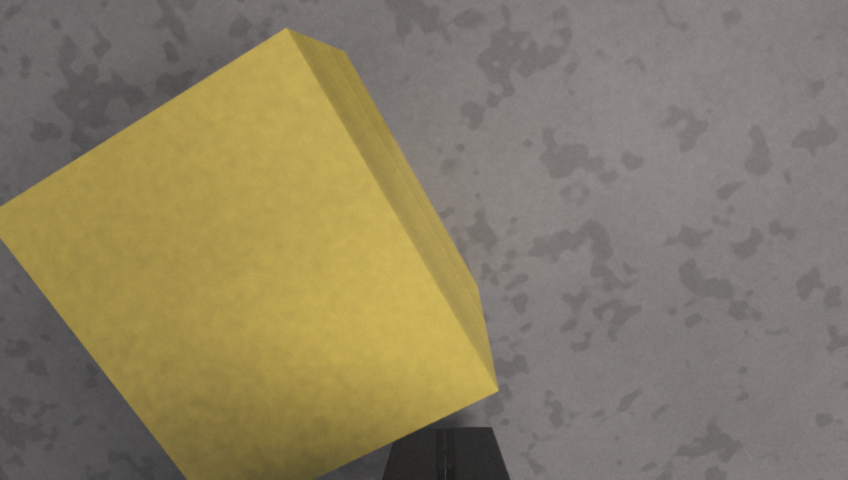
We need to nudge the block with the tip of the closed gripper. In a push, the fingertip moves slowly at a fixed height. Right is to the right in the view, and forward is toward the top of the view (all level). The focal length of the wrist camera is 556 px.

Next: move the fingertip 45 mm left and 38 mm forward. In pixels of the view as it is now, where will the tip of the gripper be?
[249, 298]

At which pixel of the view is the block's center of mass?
[290, 259]

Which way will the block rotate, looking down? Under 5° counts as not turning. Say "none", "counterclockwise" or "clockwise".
clockwise

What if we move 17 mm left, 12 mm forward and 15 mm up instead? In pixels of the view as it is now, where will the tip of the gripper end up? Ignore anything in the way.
[365, 437]

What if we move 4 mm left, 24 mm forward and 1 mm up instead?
[428, 357]

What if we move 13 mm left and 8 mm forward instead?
[391, 414]
